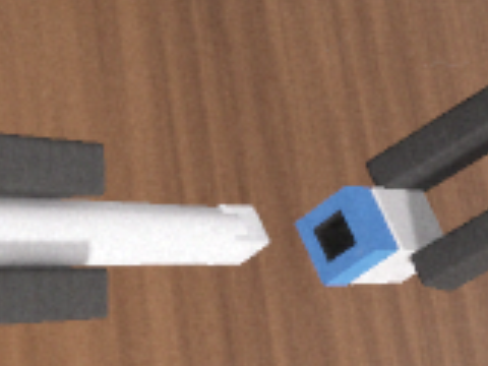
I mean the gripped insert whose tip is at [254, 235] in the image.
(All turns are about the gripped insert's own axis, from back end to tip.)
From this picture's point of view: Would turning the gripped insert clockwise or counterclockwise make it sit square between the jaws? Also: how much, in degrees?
29° clockwise
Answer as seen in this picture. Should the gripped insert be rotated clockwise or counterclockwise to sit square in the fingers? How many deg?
29° clockwise
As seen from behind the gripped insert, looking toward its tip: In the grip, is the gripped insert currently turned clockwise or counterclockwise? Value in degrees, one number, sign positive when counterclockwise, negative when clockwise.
29
